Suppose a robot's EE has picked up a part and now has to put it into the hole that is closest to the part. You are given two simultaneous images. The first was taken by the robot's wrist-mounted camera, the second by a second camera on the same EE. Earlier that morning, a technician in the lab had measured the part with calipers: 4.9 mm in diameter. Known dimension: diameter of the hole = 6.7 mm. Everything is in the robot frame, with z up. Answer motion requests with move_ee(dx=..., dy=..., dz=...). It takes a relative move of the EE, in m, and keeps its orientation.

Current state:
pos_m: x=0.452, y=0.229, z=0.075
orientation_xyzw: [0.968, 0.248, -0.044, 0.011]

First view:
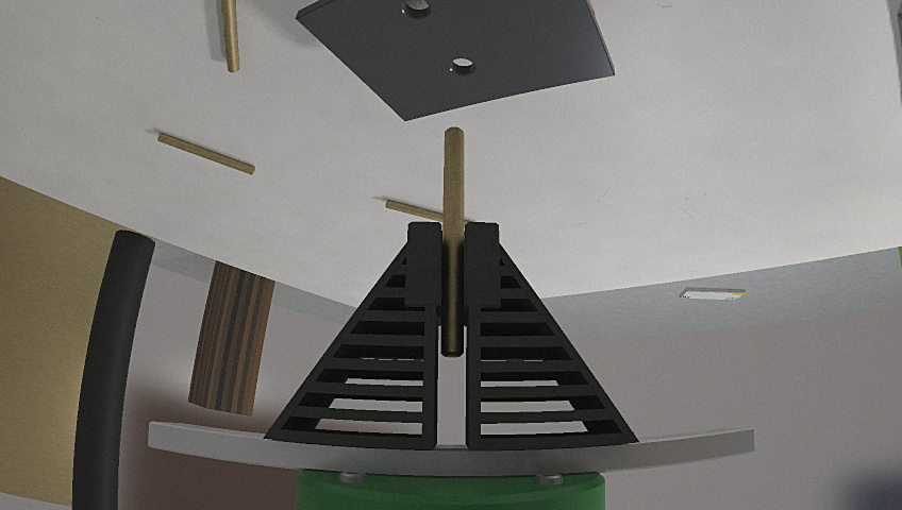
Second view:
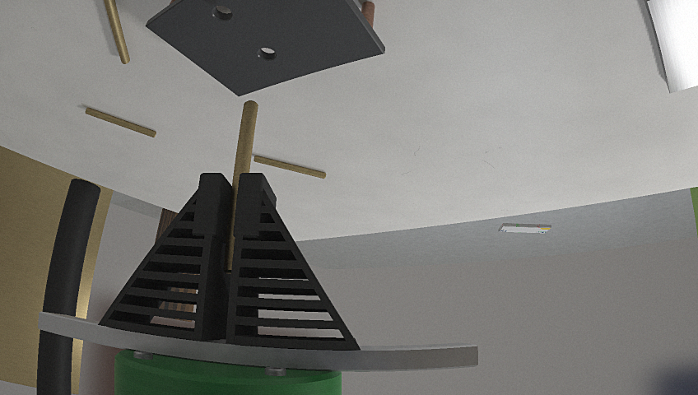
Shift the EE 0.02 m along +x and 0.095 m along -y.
move_ee(dx=0.020, dy=-0.095, dz=0.000)
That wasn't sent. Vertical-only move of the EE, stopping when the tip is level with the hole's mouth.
move_ee(dx=0.000, dy=0.000, dz=-0.023)
